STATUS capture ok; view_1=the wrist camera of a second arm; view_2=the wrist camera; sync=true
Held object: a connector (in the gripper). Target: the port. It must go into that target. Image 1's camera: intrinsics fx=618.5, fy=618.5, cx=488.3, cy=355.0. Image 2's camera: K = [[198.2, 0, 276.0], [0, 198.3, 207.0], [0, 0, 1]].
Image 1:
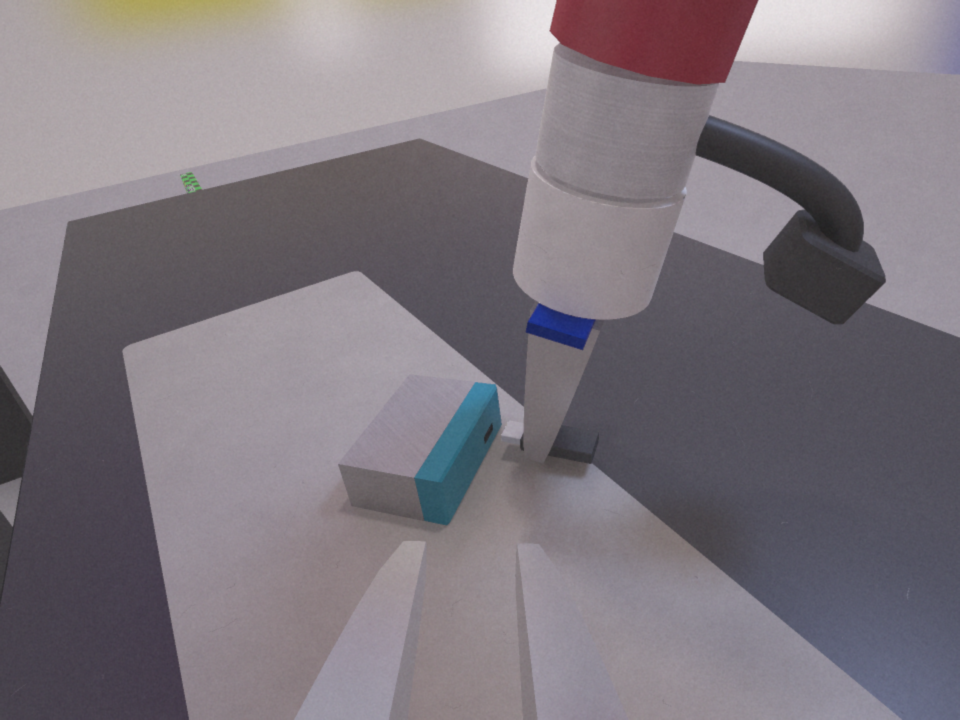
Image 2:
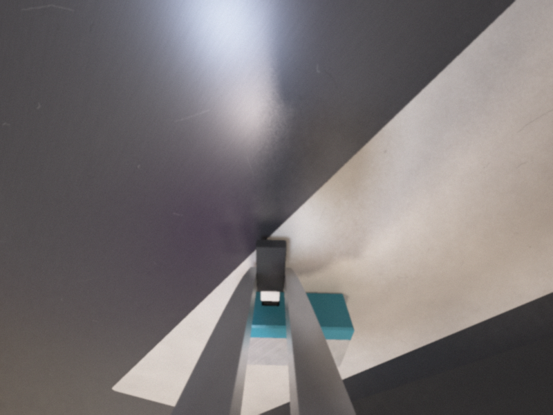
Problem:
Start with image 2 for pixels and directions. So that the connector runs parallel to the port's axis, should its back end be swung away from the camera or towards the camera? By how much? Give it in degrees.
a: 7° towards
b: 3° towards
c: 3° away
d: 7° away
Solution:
b
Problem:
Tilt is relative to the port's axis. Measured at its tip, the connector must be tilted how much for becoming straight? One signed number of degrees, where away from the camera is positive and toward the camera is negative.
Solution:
+3°
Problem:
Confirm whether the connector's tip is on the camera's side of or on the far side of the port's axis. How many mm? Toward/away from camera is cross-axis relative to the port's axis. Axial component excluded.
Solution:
Camera's side, 3.2 mm
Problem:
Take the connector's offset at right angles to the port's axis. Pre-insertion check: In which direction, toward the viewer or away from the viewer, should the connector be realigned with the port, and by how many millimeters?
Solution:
Away from the viewer, 3.2 mm
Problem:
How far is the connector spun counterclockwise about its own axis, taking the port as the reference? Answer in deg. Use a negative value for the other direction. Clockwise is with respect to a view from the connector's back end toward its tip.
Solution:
0
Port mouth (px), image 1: (488, 433)
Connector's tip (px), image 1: (505, 430)
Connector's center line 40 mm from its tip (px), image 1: (578, 444)
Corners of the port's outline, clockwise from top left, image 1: (492, 421), (493, 429), (484, 445), (483, 437)
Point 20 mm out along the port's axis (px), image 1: (523, 438)
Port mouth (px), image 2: (270, 302)
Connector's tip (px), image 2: (270, 298)
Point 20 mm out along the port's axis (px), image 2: (271, 285)
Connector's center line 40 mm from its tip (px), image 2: (271, 255)
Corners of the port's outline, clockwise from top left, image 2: (262, 299), (279, 299), (279, 306), (261, 305)
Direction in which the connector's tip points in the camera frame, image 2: [-0.03, 0.89, 0.45]
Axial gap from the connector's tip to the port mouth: 9.9 mm
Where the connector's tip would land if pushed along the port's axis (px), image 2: (270, 306)
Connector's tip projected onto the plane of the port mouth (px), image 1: (488, 428)
